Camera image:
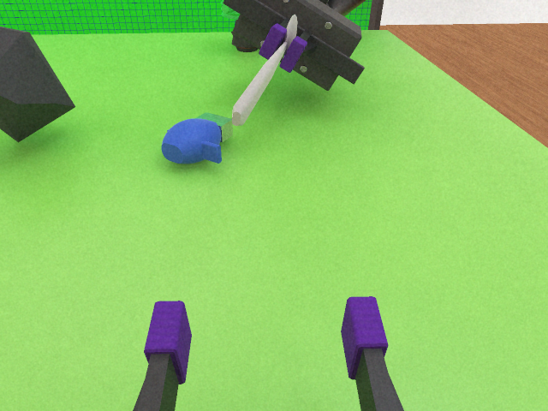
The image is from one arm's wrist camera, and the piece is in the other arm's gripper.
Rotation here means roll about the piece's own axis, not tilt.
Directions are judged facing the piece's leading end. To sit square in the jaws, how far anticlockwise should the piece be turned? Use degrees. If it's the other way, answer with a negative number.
-19.0
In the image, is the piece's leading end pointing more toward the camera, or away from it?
Toward
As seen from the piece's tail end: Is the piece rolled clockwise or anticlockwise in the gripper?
Clockwise
